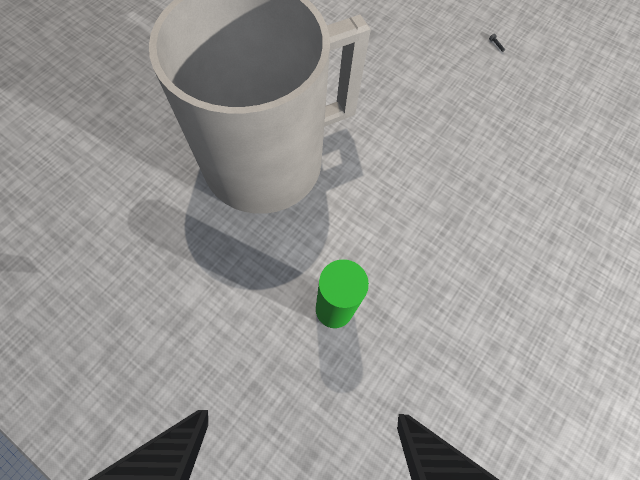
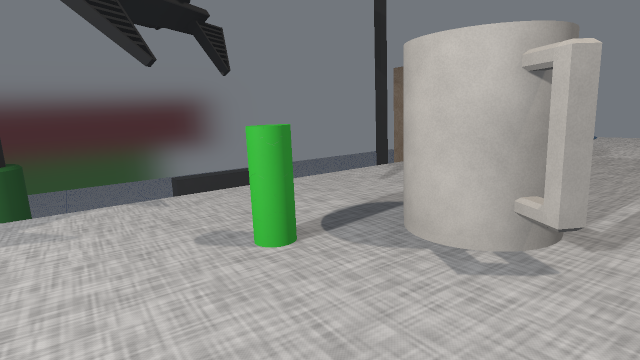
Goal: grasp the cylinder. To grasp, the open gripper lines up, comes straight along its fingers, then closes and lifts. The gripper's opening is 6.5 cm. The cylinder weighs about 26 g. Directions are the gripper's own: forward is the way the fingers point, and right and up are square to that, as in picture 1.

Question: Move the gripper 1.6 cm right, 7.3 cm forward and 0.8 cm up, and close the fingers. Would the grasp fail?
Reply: Yes
